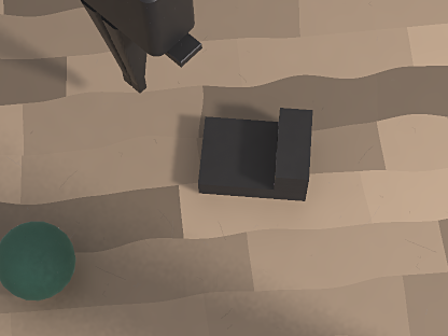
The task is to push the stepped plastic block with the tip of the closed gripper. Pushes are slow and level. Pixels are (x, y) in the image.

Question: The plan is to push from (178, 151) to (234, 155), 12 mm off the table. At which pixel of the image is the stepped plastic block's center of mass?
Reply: (265, 156)

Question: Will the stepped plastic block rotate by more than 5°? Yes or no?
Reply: No
